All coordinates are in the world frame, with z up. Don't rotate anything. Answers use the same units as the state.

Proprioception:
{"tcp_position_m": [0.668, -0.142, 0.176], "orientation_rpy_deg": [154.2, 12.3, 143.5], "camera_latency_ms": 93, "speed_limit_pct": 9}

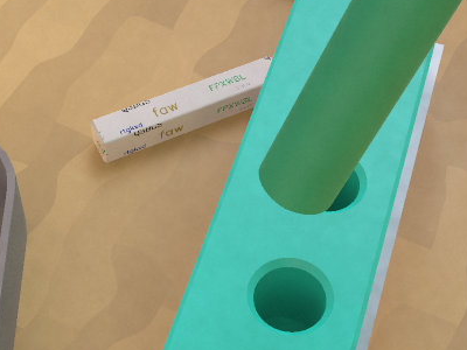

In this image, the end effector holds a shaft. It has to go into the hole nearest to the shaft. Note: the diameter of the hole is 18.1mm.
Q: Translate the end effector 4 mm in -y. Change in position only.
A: [0.000, -0.004, 0.000]
